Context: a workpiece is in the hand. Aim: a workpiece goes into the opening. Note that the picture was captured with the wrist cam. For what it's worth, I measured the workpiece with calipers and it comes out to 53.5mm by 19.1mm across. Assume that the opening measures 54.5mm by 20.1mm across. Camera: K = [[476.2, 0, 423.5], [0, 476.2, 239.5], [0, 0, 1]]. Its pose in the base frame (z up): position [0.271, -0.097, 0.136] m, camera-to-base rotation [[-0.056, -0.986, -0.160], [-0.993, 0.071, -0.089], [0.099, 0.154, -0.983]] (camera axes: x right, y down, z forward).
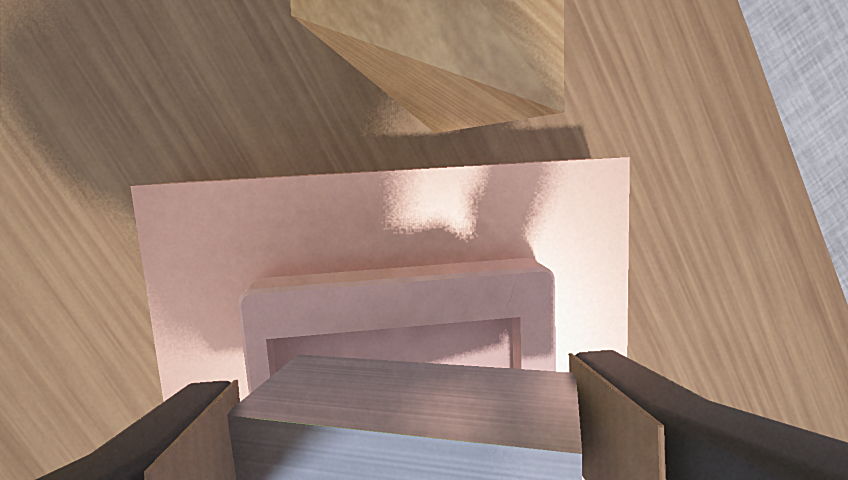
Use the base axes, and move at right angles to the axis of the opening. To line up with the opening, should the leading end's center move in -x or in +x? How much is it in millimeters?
+x, 1.9 mm
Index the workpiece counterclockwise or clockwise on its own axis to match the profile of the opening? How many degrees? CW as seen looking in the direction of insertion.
0.0°
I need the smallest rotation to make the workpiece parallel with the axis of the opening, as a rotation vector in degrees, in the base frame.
[21, 1, 0]
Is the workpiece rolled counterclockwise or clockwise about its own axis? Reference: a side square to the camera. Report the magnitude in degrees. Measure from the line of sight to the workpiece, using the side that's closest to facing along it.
Counterclockwise, 26.5°
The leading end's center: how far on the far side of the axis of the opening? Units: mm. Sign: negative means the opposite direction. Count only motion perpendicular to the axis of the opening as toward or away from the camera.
2.3
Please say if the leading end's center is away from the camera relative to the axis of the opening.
Yes
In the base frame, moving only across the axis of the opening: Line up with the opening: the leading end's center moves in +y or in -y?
+y
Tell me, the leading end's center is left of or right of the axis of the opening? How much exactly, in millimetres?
Right, 4.7 mm
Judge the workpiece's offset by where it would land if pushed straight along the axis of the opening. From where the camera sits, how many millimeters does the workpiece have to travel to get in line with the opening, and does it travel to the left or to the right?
4.7 mm, to the left
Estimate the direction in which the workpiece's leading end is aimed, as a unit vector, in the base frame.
[0.02, -0.36, -0.93]
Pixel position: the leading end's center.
[428, 409]
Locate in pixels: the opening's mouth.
[399, 372]
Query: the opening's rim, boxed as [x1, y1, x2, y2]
[265, 316, 522, 428]
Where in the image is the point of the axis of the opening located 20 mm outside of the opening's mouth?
[404, 420]
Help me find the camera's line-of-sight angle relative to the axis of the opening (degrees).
24.5°
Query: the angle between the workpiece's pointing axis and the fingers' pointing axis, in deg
20.4°
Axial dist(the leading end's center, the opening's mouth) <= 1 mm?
No
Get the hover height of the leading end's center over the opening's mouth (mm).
13.6 mm
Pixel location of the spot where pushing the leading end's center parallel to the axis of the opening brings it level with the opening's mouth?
[421, 378]
